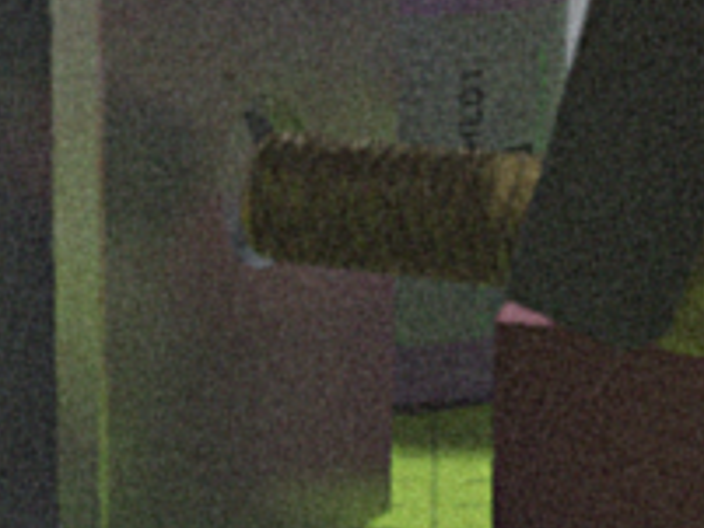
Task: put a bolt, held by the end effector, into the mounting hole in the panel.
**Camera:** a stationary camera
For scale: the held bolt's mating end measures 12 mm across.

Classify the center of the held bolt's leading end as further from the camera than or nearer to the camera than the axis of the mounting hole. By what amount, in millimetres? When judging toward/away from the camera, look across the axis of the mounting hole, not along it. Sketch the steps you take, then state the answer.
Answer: Tip at [271, 196], mounting hole at [266, 180]
Gap along the axis ≈ 4.9 mm
Pushed straight in, it lands at [224, 191]
Its miss has a component of 40.7 px nearer to the camera
Scale that way ≈ 5.62 px/mm
Offset = 40.7 / 5.62 = 7.2 mm
Answer: 7.2 mm nearer
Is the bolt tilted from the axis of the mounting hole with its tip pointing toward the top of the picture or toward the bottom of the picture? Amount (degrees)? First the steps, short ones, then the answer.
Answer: Tip at [271, 196]
20 mm back along its center line: [471, 216]
If it were straight, that would be at [473, 216]
The difference has a component of 0.6 px toward the bottom of the picture
At about 11.75 px/mm, that's 0.6 / 11.75 = 0.1 mm
Its rear end leans asin(0.1 / 20) = 0° that way
Answer: 0 degrees
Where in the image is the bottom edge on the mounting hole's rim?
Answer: [259, 246]
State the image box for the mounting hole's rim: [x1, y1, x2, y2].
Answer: [231, 113, 299, 246]
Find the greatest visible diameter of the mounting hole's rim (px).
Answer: 134
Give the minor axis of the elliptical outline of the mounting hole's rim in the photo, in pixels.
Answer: 67
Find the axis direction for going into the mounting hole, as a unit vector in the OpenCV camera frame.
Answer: [-0.84, -0.11, 0.52]
